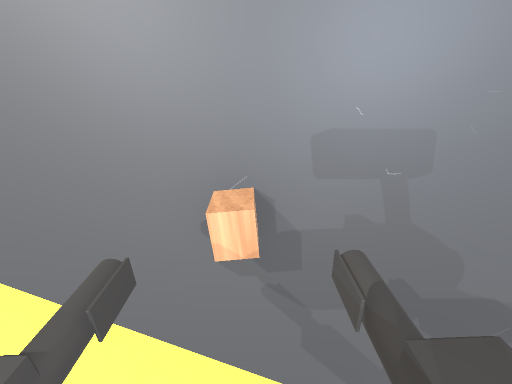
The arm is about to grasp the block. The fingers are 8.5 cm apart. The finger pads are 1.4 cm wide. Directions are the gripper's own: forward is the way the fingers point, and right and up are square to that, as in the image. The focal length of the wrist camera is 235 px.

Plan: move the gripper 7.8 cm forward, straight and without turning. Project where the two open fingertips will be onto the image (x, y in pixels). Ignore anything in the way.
(182, 196) and (298, 192)

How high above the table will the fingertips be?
-1.1 cm

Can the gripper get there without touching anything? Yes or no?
No

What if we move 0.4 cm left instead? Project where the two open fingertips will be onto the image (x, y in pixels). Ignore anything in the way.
(123, 271) and (323, 263)

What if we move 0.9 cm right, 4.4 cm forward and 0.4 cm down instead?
(183, 223) and (323, 218)

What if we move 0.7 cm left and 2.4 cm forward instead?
(141, 239) and (305, 233)

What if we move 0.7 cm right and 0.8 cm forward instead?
(157, 257) and (343, 250)

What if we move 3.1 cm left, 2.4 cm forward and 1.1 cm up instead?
(87, 222) and (258, 216)

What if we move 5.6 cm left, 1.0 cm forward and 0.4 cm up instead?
(18, 253) and (205, 246)

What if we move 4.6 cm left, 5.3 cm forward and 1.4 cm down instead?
(104, 233) and (234, 229)

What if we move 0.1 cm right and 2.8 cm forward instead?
(158, 234) and (317, 228)
